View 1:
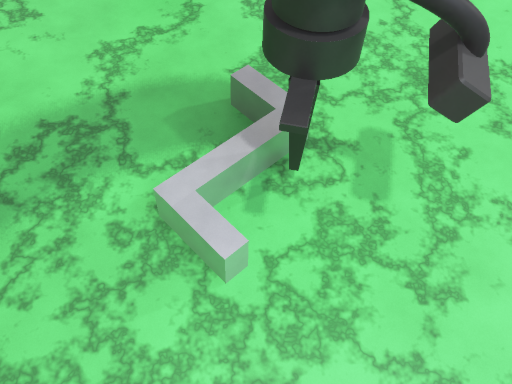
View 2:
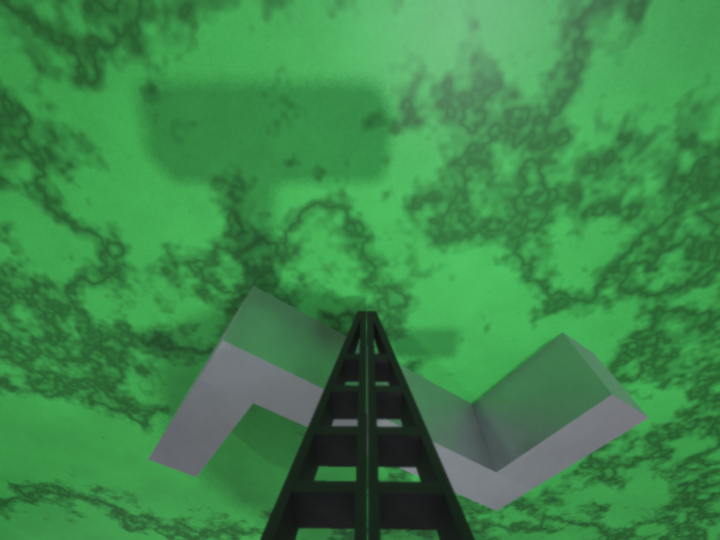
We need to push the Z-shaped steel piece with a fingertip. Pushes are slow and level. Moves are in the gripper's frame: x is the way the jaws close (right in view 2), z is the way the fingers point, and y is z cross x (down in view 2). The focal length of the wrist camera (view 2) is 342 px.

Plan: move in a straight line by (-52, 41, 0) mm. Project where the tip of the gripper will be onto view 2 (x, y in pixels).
(242, 398)

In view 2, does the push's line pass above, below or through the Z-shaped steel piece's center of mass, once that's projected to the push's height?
Above it

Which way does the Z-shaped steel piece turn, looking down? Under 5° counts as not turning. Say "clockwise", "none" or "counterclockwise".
counterclockwise
